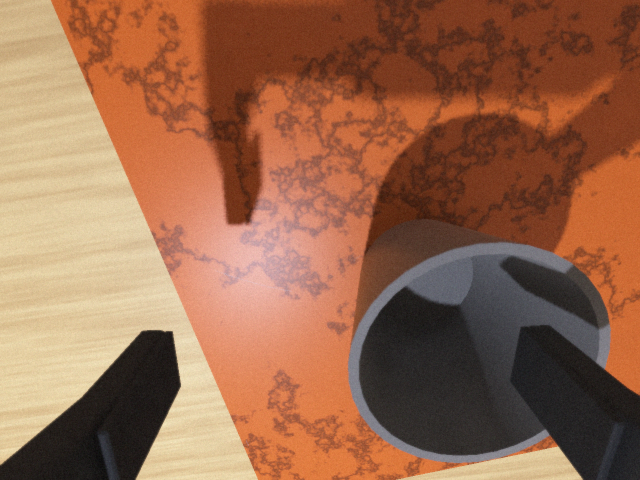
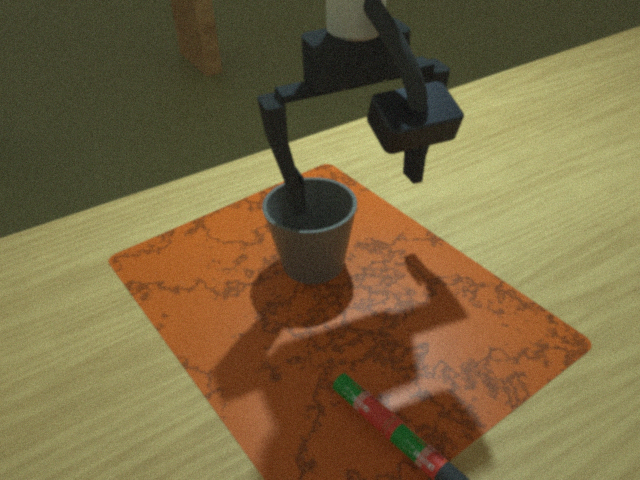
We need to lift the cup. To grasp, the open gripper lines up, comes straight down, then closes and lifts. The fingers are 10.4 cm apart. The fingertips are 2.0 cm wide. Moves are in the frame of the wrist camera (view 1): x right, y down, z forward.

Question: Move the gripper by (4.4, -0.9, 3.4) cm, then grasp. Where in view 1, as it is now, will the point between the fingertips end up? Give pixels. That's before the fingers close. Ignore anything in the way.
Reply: (450, 305)

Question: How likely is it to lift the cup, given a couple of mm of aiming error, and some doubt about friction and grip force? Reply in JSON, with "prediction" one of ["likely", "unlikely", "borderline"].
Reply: {"prediction": "likely"}
